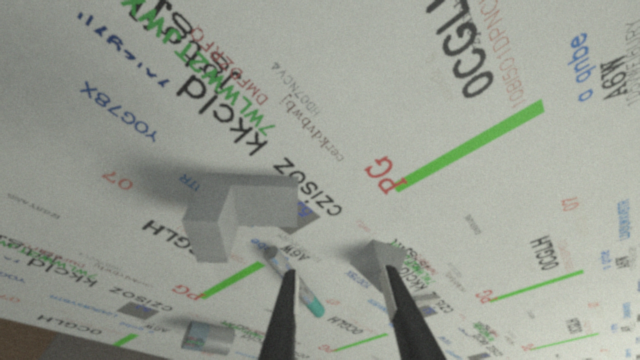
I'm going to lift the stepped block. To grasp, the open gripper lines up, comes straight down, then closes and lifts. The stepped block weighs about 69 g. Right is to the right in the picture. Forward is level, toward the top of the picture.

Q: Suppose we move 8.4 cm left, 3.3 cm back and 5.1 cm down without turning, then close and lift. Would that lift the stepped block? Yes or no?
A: Yes

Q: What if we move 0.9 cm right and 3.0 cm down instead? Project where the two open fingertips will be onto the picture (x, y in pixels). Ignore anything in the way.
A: (316, 223) and (385, 221)

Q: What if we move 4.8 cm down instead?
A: (300, 201) and (363, 199)
